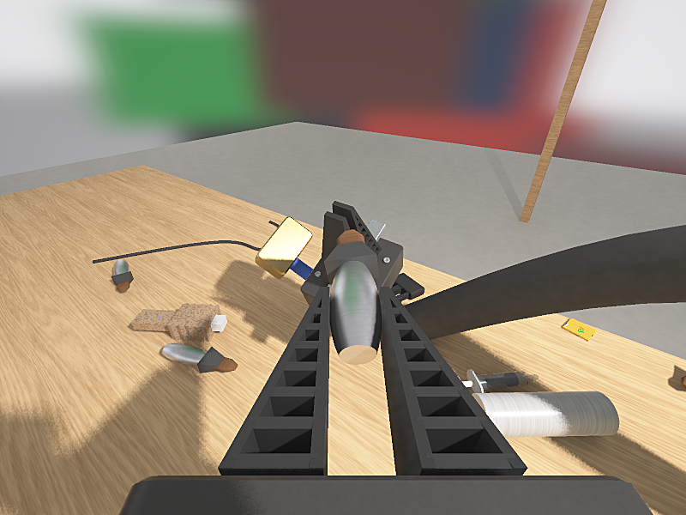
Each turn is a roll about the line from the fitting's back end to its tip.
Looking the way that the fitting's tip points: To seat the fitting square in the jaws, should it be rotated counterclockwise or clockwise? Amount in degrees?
10° clockwise
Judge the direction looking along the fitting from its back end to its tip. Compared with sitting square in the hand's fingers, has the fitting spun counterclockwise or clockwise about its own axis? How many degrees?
10° counterclockwise
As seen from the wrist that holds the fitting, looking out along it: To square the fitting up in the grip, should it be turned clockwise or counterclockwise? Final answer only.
clockwise
